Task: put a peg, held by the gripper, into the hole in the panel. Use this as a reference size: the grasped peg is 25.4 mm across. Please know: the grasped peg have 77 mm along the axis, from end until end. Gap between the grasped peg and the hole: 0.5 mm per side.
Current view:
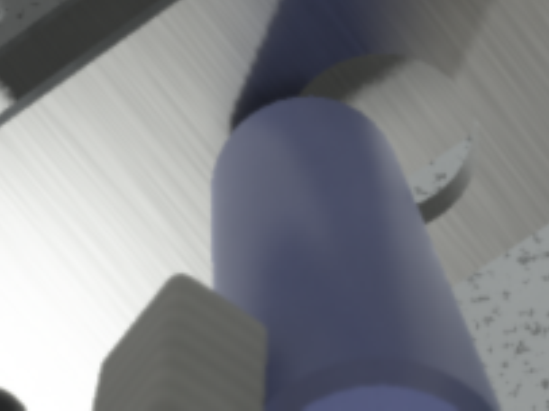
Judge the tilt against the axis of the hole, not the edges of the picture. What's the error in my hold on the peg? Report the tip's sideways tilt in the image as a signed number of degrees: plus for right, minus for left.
-5°

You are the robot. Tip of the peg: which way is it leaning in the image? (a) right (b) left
b

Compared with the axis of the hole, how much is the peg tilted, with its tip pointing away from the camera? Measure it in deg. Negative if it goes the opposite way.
9

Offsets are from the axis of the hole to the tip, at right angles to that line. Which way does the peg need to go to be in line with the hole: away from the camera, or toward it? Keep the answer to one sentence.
It needs to go toward the camera.

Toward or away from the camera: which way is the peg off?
Away from the camera
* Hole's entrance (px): [380, 145]
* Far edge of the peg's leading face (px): [311, 269]
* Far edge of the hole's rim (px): [385, 234]
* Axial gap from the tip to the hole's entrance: 3.3 mm
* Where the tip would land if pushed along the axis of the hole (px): [305, 175]
